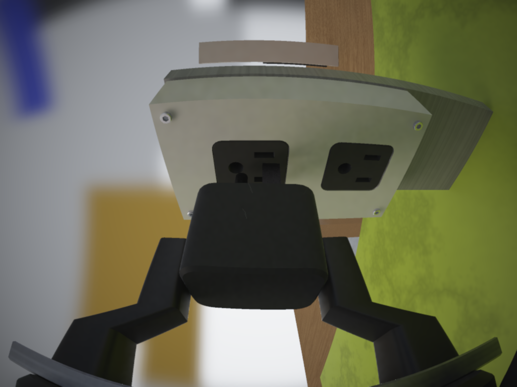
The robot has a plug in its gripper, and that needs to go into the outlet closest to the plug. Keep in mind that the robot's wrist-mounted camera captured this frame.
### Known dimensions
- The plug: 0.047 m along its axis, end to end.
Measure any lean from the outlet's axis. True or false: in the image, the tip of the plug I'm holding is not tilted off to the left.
True

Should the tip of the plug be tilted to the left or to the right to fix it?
The tip should be tilted to the left.

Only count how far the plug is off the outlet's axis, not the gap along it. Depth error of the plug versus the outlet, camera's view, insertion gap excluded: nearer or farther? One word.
farther

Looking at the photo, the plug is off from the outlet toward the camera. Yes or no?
No

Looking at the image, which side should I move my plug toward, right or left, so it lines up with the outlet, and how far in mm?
Left, 2.3 mm

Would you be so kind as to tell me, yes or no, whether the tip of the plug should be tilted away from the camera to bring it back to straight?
No

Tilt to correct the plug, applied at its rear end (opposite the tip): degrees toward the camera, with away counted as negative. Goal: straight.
-2°
